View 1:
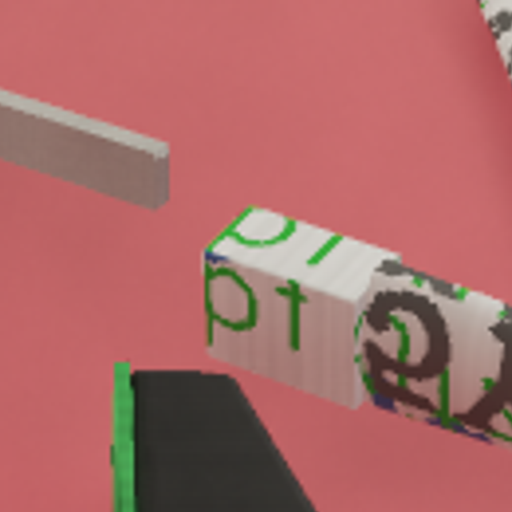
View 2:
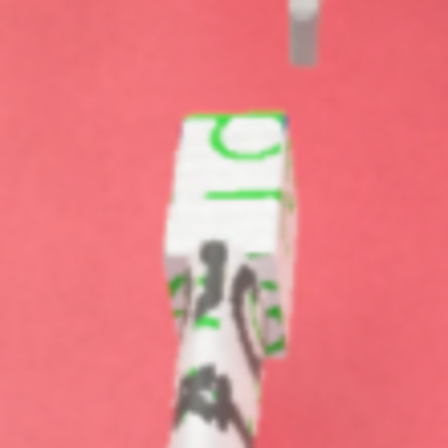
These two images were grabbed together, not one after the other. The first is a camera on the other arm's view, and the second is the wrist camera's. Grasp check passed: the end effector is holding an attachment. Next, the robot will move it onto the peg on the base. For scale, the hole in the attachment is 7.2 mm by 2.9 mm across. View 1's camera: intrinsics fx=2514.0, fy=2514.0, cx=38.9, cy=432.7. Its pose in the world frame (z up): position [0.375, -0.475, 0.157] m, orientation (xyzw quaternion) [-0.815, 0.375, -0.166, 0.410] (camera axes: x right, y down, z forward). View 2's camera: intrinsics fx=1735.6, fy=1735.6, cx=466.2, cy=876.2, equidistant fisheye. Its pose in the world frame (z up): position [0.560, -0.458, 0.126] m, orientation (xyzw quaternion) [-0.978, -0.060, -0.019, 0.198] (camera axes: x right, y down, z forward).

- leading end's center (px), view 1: (227, 280)
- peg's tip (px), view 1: (166, 179)
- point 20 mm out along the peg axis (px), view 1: (343, 238)
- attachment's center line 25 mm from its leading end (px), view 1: (458, 361)
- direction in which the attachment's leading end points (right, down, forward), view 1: [-0.82, -0.33, 0.48]
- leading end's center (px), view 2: (242, 166)
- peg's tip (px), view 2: (302, 43)
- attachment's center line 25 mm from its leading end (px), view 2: (218, 389)
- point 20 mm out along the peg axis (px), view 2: (288, 201)
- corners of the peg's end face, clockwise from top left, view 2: (295, 19), (309, 19), (309, 66), (296, 66)
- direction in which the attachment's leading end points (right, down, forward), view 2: [0.00, -0.92, 0.39]
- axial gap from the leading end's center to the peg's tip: 10.0 mm
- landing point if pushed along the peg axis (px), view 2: (250, 90)
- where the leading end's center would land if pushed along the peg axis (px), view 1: (140, 250)
